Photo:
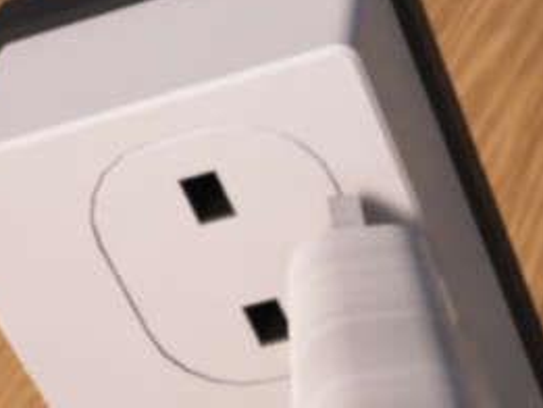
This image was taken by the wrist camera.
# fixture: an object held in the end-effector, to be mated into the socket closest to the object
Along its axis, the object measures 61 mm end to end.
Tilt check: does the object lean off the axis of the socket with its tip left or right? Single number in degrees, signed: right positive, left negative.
-10
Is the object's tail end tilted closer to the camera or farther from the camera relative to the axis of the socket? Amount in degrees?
5° closer
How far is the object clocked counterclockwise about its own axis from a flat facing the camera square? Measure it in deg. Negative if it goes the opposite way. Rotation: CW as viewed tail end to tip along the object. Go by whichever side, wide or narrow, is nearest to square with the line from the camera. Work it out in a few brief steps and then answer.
Across its tip, its midline runs from (328, 286) to (358, 283)
Square to the camera, that would run from (328, 288) to (358, 282)
So it's rolled about 8° clockwise
Final answer: -8
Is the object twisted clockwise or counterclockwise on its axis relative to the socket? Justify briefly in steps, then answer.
Across its tip, its midline runs from (328, 286) to (358, 283)
Matched to the socket, that would run from (328, 291) to (357, 279)
So it's rolled about 19° clockwise
Final answer: Clockwise
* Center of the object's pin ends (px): (343, 285)
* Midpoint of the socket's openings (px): (239, 262)
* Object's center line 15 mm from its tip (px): (357, 366)
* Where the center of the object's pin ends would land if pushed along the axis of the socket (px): (344, 271)
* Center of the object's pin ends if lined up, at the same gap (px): (236, 276)
